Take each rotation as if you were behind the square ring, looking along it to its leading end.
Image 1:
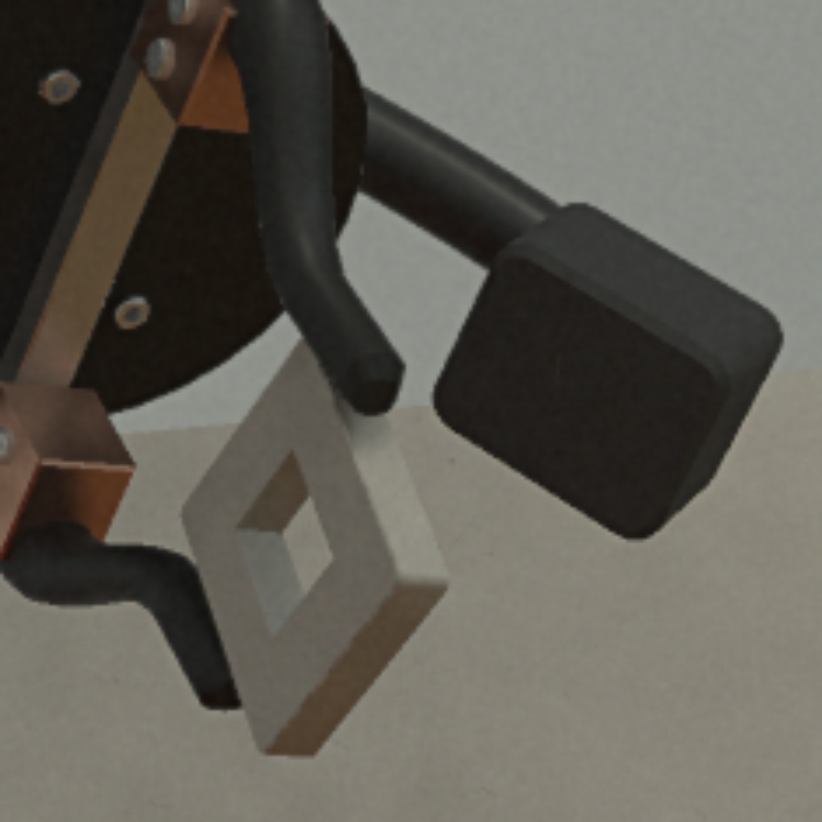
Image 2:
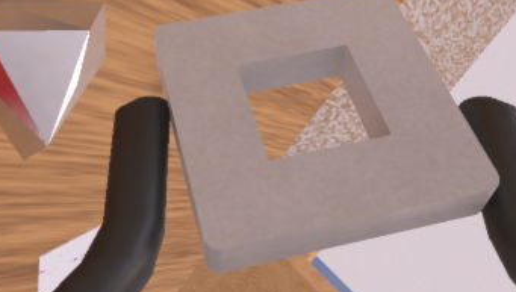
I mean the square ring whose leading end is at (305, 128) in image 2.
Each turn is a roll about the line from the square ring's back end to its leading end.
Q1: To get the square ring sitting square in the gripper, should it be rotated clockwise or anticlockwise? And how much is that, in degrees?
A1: clockwise, 13.2°
